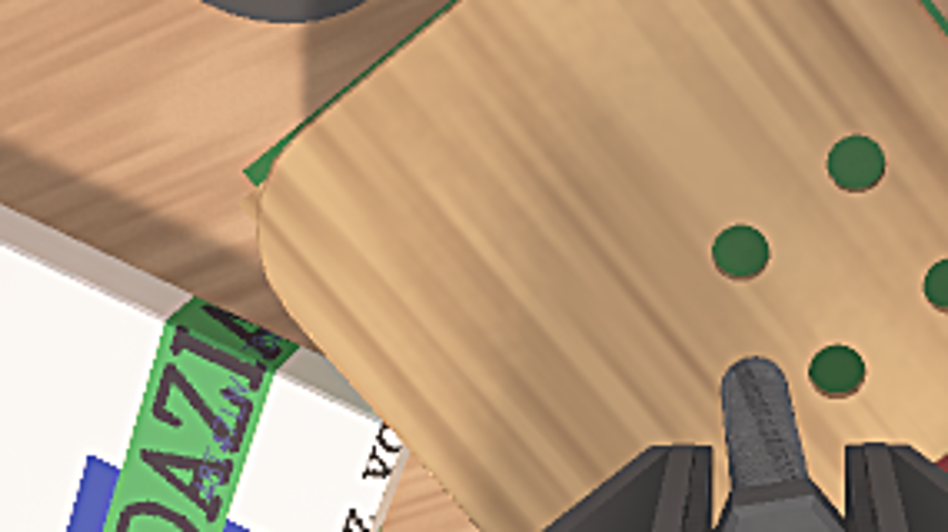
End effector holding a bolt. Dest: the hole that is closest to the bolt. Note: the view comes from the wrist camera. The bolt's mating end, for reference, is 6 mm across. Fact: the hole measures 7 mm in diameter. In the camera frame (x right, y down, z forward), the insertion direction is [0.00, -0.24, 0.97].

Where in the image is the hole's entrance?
[740, 253]

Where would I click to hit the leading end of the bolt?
[754, 387]

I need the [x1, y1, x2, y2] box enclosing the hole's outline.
[711, 224, 769, 281]

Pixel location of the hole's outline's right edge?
[769, 253]

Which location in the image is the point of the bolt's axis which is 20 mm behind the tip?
[766, 465]

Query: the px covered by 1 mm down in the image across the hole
8.1

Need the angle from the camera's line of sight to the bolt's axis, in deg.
17.3

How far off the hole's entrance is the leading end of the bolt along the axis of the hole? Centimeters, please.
Hard to tell when looking along the axis: about 4.50 to 6.90 cm. A side view would settle it.

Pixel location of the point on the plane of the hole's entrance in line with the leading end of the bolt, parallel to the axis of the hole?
[759, 228]

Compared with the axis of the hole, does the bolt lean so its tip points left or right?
left

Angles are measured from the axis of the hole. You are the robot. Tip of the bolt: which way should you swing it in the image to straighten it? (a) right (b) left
a

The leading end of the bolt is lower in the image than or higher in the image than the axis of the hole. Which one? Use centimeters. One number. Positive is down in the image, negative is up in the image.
-0.30

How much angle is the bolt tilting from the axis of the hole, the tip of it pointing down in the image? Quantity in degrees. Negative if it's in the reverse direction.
-0.1

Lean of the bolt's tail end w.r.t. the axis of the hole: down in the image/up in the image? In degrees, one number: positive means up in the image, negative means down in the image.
-0.1

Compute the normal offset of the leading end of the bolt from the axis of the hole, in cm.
0.38
